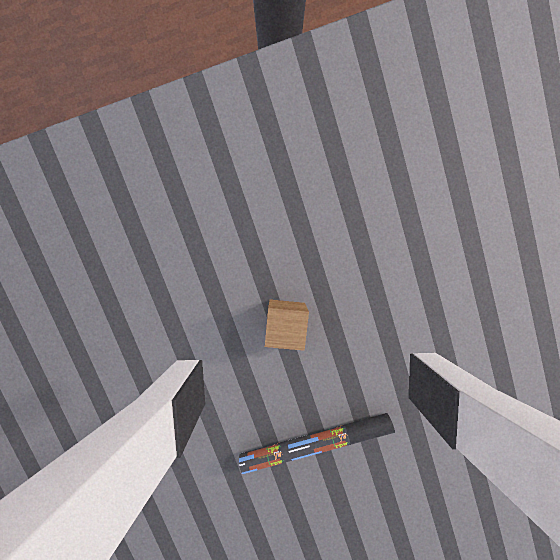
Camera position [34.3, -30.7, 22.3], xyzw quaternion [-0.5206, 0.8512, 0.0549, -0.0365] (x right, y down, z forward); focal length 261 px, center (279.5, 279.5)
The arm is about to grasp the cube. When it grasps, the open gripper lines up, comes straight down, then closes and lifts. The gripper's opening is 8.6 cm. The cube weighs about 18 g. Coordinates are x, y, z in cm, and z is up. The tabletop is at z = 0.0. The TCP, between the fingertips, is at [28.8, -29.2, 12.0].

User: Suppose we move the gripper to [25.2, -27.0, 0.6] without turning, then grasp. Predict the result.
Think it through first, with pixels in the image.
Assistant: Open fingertips: [239, 360] and [337, 357]
Their height above the table: 0.6 cm
Way in: clear.
Between the pads: nothing. They close 0.8 cm to the side of it.
Answer: The fingers miss it, and close on air.
